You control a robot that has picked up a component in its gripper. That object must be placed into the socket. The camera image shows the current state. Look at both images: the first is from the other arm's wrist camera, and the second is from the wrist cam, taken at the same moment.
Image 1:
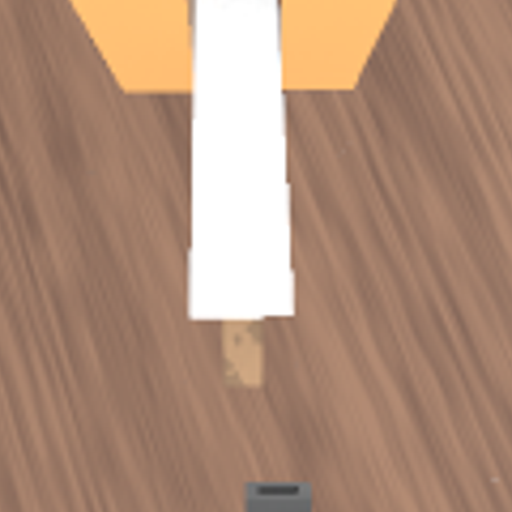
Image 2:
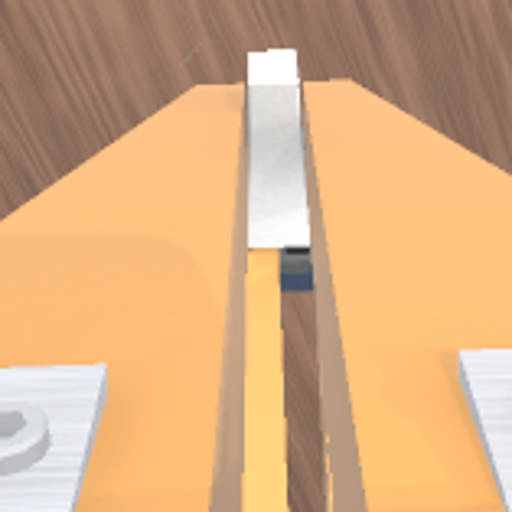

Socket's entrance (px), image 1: [277, 490]
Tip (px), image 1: [243, 383]
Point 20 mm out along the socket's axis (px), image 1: [275, 300]
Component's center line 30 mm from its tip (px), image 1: [238, 72]
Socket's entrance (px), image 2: [297, 246]
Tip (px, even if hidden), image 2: [278, 238]
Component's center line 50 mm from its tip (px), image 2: [274, 107]
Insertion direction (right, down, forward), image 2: [0.00, 0.43, 0.90]
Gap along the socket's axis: 12.0 mm
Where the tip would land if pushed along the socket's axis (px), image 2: [279, 256]
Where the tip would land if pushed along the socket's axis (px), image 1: [245, 495]
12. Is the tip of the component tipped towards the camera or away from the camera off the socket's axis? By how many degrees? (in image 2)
Towards, 3°
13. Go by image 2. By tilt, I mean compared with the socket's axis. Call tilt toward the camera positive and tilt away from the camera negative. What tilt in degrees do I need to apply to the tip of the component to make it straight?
-3°
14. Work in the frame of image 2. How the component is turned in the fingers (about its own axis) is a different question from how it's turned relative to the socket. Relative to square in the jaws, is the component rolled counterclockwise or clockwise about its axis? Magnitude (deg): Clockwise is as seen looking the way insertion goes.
Unclear from this view: probably between 8° clockwise and 27° counterclockwise. A closer look or another angle would help.
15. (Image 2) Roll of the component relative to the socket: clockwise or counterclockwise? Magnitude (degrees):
Can't tell exactly from this view: somewhere between 10° clockwise and 25° counterclockwise. A closer look or another angle would help.
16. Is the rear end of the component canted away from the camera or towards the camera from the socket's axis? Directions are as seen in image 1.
Away
